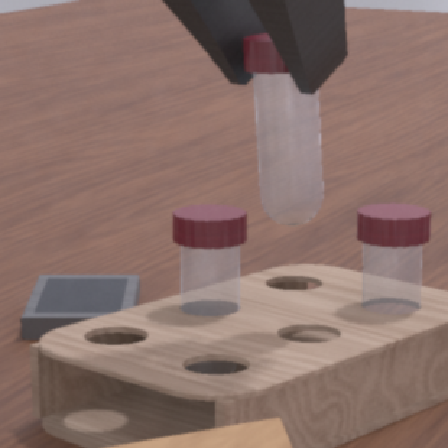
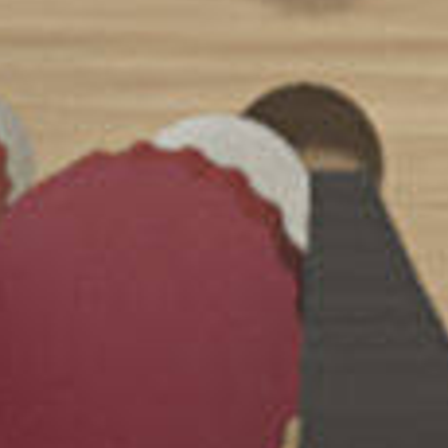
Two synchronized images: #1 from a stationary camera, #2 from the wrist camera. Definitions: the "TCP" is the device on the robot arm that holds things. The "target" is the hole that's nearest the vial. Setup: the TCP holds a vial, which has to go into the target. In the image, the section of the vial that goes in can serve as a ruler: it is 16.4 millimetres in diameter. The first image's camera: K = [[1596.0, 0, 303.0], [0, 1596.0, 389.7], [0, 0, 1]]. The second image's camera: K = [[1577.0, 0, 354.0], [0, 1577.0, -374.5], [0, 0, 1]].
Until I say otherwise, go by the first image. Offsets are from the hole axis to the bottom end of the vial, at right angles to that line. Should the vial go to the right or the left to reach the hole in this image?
The right
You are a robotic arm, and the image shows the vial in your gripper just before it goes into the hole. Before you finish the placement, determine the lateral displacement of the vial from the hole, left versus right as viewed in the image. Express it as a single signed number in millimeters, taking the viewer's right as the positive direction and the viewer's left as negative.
-4.5 mm
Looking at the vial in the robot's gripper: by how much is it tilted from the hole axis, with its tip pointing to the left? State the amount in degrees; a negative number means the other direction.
-3
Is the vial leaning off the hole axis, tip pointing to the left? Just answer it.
No
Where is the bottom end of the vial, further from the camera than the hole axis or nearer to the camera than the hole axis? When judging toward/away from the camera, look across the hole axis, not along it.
Further
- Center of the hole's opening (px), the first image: (309, 333)
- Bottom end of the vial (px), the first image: (293, 224)
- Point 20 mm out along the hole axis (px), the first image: (310, 260)
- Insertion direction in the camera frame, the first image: [-0.01, 0.95, 0.32]
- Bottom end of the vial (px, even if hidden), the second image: (226, 204)
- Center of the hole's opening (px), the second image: (302, 167)
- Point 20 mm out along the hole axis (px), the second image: (296, 189)
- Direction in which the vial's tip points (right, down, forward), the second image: [0.04, 0.19, 0.98]
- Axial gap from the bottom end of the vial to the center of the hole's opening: 28.6 mm
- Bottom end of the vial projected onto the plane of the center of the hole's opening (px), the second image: (247, 170)
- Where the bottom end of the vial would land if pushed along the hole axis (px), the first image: (292, 329)
